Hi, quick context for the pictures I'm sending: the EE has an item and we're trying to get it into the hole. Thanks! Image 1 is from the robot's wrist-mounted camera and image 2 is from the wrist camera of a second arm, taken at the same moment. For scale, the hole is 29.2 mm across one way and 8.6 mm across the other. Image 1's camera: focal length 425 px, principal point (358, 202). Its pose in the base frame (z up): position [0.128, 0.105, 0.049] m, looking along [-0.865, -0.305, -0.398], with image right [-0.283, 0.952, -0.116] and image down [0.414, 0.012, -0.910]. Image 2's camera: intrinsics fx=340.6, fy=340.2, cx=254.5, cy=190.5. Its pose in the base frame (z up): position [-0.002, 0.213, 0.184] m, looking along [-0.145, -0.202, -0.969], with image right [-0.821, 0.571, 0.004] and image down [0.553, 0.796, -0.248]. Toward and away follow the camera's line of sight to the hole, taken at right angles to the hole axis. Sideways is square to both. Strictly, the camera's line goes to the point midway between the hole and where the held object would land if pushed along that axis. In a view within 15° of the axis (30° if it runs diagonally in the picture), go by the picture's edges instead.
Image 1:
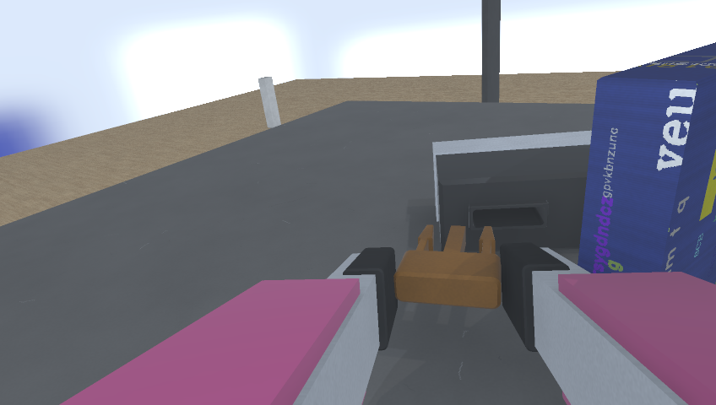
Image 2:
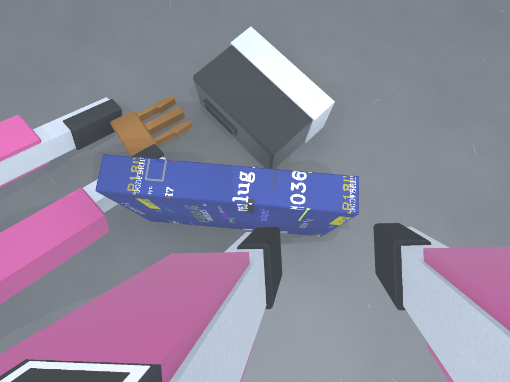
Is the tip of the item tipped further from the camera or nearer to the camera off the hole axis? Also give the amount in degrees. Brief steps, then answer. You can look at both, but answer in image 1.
Tip at (458, 234)
30 mm back along its center line: (450, 267)
If it were straight, that would be at (465, 276)
The difference has a component of 11.4 px nearer to the camera
At about 2.54 px/mm, that's 11.4 / 2.54 = 4.5 mm
Its tail end leans asin(4.5 / 30) = 9° that way, so its tip points further from the camera
Final answer: 9 deg further

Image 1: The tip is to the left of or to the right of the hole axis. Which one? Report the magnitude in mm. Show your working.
Tip at (458, 234), hole at (508, 217)
Gap along the axis ≈ 14.5 mm
Pushed straight in, it lands at (455, 218)
Its miss has a component of 50.6 px to the left
Scale that way ≈ 2.42 px/mm
Offset = 50.6 / 2.42 = 20.9 mm
Final answer: 20.9 mm left

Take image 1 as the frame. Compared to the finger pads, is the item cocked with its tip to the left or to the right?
right

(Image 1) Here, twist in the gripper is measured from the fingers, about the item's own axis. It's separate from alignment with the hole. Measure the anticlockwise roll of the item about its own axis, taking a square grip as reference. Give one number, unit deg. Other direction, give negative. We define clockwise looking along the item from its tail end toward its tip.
-1
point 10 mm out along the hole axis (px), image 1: (512, 228)
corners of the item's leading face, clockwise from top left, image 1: (426, 224), (491, 226), (491, 244), (427, 242)
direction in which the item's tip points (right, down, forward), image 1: [0.30, -0.31, 0.90]
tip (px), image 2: (182, 111)
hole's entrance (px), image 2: (218, 119)
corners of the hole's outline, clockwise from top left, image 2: (204, 102), (232, 131), (233, 136), (205, 108)
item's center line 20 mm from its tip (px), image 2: (157, 124)
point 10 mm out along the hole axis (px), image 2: (208, 128)
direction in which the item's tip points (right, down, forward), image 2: [0.82, -0.51, 0.25]
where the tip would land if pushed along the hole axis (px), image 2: (198, 98)

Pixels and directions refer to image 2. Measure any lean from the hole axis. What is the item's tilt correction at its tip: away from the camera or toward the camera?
The tip needs 2° toward the camera.

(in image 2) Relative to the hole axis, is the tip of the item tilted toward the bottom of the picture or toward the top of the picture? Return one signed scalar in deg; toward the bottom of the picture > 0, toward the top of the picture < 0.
+11

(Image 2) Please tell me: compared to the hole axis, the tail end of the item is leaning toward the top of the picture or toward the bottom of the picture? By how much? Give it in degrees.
11 deg up
